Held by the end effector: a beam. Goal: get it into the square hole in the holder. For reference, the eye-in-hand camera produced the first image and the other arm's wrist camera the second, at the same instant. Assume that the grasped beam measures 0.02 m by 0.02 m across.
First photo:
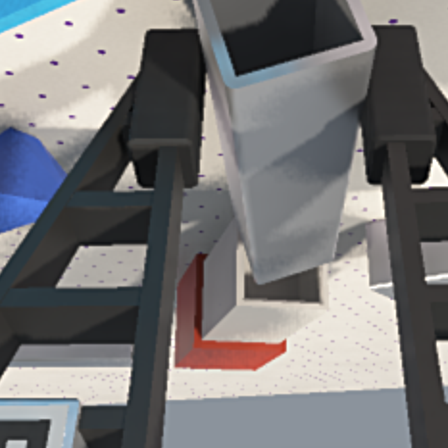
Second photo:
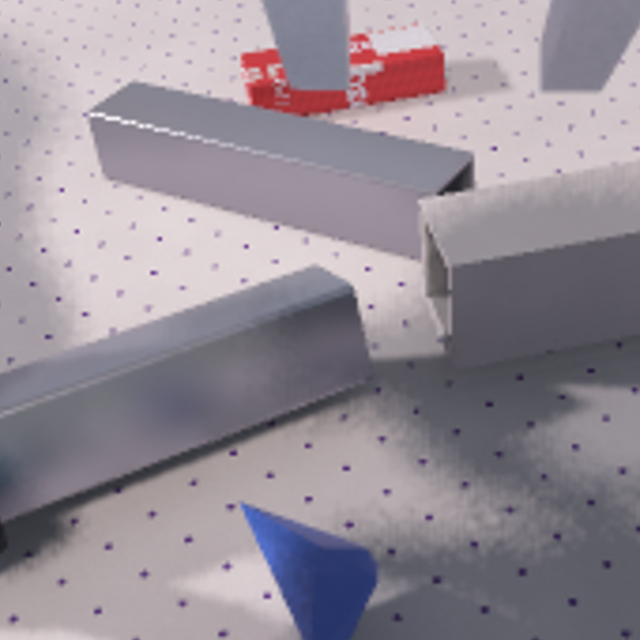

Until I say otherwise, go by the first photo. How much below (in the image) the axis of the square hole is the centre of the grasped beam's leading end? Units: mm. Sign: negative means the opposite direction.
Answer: -0.6
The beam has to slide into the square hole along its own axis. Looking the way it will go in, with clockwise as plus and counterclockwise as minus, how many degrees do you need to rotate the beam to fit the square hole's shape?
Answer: +17°
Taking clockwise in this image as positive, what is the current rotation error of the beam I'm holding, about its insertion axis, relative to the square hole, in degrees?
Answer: -17°
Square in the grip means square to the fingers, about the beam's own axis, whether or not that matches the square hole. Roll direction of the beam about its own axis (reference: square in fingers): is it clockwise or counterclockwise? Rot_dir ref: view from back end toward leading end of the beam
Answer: Counterclockwise
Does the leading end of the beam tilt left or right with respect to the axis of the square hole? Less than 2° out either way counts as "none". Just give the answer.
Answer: Right
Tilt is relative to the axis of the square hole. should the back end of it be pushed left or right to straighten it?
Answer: right
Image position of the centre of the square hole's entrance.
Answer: (282, 260)
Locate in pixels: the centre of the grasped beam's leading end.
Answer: (283, 234)
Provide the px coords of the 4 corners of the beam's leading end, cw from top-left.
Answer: (232, 209), (308, 186), (335, 260), (256, 286)
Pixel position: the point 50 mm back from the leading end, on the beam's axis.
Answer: (282, 155)
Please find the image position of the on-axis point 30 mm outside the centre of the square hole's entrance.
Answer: (316, 226)
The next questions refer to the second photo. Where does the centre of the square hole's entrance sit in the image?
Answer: (436, 284)
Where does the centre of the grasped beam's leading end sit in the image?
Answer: (344, 320)
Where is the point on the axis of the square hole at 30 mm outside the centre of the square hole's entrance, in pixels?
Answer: (290, 311)
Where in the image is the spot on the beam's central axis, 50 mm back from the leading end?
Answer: (100, 409)
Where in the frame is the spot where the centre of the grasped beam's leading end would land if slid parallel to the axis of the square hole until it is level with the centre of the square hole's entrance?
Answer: (442, 302)
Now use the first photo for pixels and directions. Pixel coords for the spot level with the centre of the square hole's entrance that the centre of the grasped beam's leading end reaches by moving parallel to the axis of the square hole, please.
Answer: (263, 256)
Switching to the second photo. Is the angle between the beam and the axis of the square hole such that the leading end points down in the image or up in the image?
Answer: Up
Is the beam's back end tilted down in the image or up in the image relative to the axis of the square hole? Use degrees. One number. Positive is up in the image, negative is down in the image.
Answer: -9
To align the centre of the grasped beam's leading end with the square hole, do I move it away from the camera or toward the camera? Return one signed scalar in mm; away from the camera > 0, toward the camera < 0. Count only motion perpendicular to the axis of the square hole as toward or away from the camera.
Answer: 4.0
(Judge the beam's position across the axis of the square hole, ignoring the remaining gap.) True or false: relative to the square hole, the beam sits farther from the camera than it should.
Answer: False
